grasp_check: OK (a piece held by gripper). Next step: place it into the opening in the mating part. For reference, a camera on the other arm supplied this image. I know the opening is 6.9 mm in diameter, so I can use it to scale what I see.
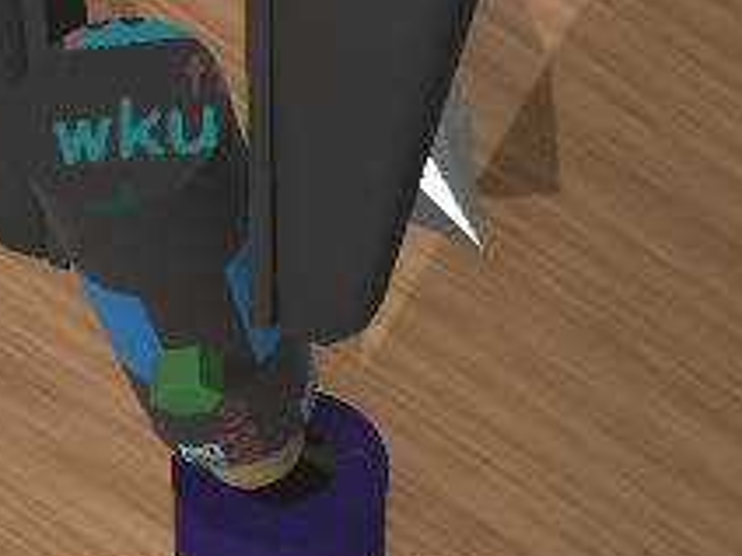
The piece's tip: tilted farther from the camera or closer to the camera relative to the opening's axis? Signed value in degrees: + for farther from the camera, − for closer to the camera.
19.2
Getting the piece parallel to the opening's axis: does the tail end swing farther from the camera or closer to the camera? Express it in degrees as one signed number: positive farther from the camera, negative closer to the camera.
19.2
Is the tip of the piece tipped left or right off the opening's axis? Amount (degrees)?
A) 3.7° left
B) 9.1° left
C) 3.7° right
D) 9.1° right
D
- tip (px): [253, 442]
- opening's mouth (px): [280, 464]
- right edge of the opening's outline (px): [336, 463]
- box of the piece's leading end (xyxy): [202, 395, 303, 489]
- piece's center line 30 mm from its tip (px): [151, 193]
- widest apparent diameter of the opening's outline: 112 px
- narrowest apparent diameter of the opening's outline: 82 px
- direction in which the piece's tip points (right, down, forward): [0.15, 0.34, 0.93]
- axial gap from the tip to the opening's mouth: 1.8 mm
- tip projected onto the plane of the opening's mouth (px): [253, 462]
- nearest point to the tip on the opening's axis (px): [280, 443]
